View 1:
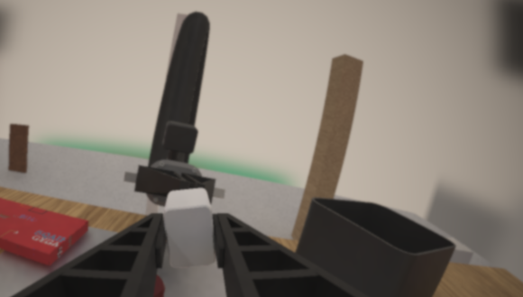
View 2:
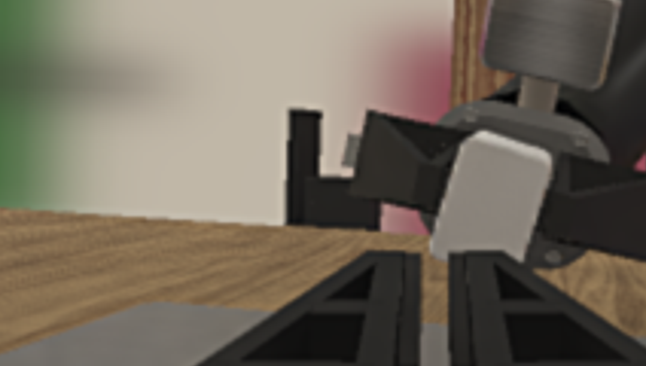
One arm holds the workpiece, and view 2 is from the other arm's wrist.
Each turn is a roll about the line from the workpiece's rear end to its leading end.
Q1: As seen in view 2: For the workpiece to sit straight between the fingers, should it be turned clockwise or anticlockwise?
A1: Anticlockwise
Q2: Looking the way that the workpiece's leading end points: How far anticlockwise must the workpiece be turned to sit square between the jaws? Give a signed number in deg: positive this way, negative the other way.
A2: -5.9
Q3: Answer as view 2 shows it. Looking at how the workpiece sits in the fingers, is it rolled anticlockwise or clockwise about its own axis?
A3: Clockwise
